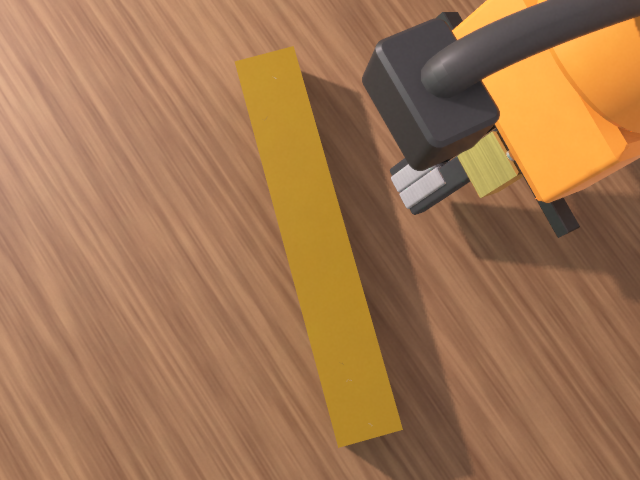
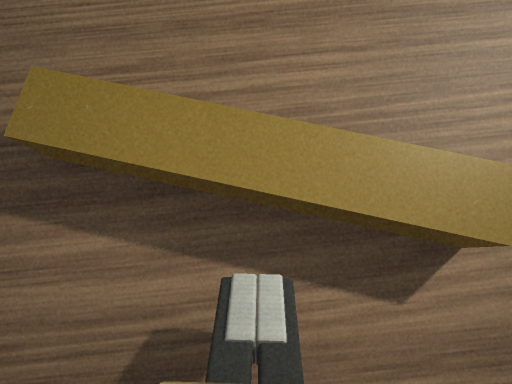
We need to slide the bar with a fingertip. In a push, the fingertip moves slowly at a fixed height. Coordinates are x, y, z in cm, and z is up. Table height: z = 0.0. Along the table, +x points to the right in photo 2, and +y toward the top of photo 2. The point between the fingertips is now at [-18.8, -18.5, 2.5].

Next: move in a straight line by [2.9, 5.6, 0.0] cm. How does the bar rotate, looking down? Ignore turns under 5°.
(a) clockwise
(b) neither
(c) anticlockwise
c

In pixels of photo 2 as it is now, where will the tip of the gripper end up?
[325, 147]

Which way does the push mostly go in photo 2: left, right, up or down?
up

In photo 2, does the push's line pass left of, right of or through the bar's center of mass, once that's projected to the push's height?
Right of it
